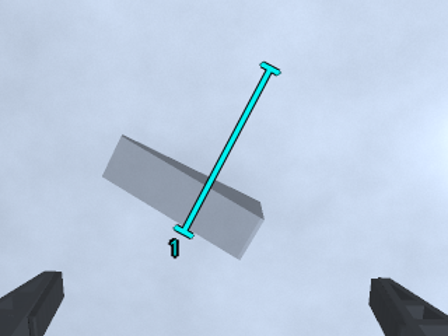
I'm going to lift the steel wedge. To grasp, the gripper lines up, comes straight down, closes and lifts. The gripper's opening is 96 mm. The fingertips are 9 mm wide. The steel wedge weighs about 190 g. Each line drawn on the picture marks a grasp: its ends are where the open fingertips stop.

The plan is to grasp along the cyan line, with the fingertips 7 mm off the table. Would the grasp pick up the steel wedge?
Yes
